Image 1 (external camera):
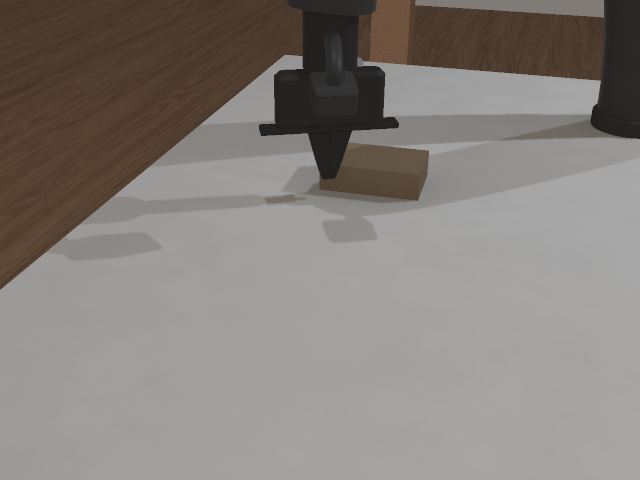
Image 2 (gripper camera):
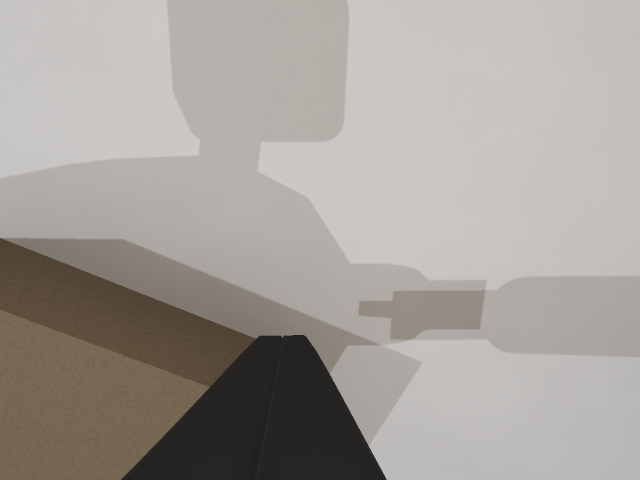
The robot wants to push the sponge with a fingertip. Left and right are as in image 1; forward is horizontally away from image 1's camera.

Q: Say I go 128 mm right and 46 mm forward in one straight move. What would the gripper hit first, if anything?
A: The sponge
